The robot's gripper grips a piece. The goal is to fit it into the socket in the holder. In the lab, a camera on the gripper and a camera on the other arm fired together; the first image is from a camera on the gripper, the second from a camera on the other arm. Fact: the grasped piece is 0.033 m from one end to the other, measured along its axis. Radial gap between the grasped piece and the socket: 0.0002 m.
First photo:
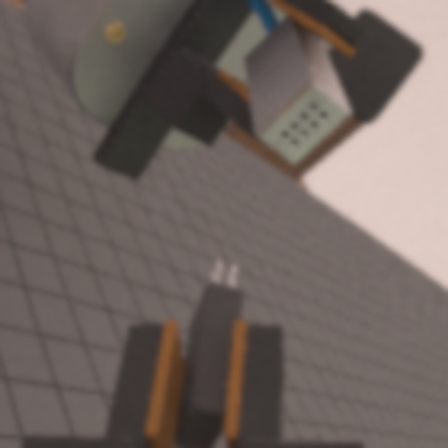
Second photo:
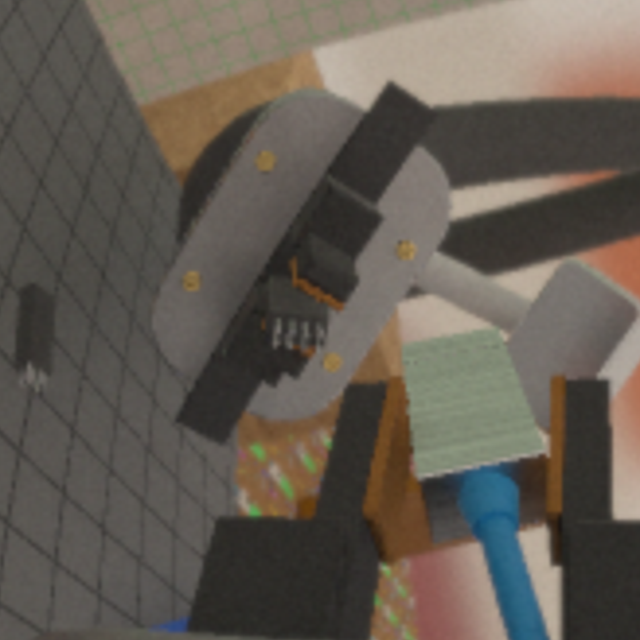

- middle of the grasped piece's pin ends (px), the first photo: (219, 280)
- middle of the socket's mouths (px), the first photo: (303, 125)
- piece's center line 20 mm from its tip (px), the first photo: (208, 367)
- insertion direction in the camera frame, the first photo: [-0.09, -0.72, 0.69]
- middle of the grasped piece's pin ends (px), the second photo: (298, 340)
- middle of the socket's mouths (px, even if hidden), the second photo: (454, 363)
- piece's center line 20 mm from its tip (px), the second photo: (295, 309)
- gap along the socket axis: 19.6 mm
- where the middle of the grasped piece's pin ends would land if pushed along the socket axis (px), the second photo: (290, 389)
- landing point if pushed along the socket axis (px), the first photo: (216, 216)

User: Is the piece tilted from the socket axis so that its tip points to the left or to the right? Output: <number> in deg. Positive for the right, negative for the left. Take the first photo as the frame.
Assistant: 7

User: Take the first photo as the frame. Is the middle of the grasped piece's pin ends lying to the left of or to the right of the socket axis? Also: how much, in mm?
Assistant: left, 18.9 mm

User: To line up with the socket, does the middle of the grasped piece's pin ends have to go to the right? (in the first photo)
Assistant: yes

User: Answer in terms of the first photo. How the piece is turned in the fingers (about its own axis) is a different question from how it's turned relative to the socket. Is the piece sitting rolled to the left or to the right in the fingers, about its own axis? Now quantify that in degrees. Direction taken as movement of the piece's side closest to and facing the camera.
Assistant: right, 23°

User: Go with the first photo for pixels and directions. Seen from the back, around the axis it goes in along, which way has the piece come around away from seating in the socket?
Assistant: Counterclockwise

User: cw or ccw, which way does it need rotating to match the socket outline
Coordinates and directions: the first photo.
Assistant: cw

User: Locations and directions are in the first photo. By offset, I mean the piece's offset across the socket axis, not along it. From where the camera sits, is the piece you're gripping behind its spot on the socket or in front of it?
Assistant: Behind

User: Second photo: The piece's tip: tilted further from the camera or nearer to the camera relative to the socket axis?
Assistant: nearer

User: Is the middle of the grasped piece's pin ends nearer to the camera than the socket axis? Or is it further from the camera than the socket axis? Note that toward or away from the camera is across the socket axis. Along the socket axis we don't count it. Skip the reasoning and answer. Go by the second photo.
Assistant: further
